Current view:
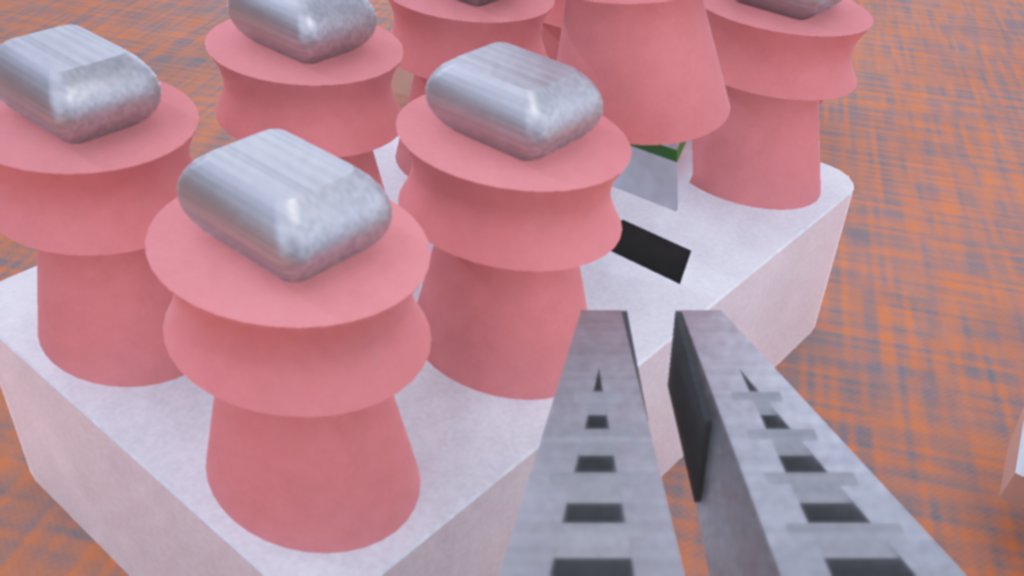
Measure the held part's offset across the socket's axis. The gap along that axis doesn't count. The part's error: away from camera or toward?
Away from the camera.
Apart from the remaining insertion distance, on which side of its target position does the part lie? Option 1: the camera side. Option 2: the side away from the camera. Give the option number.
2
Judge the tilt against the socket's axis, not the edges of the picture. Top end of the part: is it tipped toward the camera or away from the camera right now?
toward
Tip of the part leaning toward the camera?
No
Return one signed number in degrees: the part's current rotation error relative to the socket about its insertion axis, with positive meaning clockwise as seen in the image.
2.9
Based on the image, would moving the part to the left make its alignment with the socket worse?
Yes
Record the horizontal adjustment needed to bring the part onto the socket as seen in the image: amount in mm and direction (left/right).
1 mm right
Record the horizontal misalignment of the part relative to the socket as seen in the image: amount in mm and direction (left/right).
1 mm left
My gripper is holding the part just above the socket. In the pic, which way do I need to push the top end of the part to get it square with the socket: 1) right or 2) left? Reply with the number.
1
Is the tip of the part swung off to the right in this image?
Yes.
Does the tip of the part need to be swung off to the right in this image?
No.
